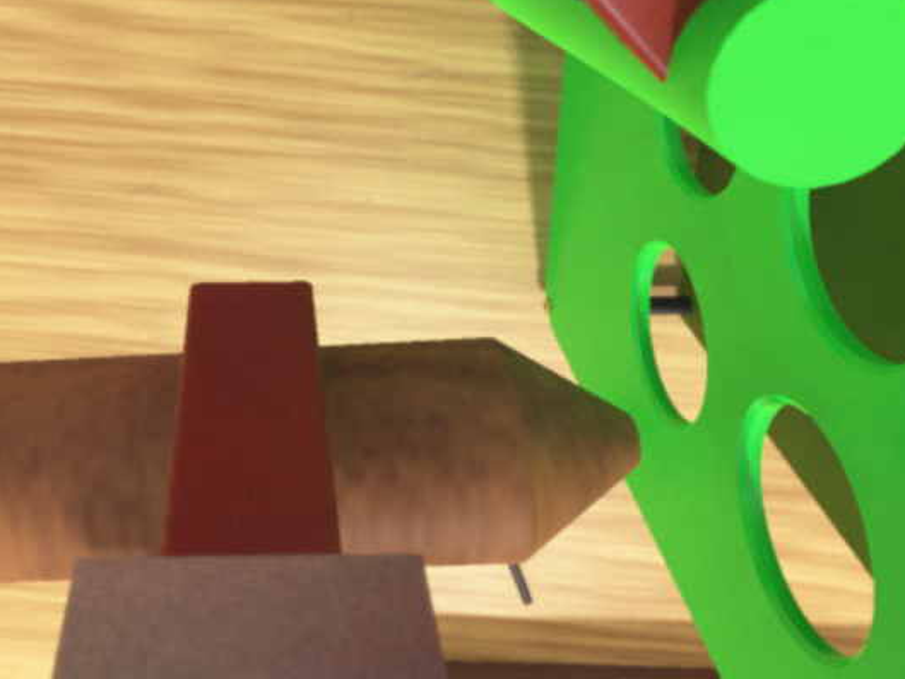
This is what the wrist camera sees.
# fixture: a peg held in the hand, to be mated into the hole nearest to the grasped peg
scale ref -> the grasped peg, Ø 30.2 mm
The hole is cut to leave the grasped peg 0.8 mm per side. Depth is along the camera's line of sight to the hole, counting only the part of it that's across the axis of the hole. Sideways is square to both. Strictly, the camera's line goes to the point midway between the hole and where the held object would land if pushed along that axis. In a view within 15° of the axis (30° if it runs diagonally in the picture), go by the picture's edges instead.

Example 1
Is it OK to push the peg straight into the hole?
Not yet. Swing the peg's back end 2° toward the top of the picture and 2° nearer to the camera, pivoting on its tip. Move the peg 11 mm toward the bottom of the picture. Then push it straight in.
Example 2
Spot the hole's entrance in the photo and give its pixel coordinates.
[795, 523]
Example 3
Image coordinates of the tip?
[632, 439]
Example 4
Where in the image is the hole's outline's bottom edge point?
[824, 657]
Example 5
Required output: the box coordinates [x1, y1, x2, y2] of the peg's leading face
[623, 413, 641, 466]
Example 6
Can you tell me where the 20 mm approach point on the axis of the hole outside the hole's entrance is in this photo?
[649, 522]
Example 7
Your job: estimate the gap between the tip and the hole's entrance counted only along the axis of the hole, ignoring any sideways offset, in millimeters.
21 mm
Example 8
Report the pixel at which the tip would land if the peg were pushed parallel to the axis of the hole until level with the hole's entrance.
[778, 439]
